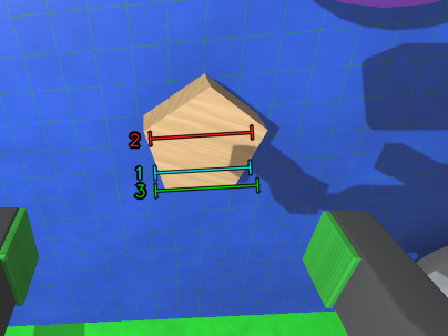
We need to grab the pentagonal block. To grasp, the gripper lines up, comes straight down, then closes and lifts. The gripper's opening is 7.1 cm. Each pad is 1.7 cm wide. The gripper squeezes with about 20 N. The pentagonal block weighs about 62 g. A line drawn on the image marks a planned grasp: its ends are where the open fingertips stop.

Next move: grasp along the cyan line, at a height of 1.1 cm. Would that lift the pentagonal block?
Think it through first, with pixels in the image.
Open fingertips: (155, 173) and (250, 167)
Way in: clear.
The fingers overlap it by 1.3 cm from their tips.
Width at the pads: 5.9 cm
Once gripped, the pads press on it about 20° from head-on.
Weight: about 62 g
Center of mass: (201, 139), 2.9 cm horizontally from the middle of where it's gripped
The pads can hold that.
Answer: Yes
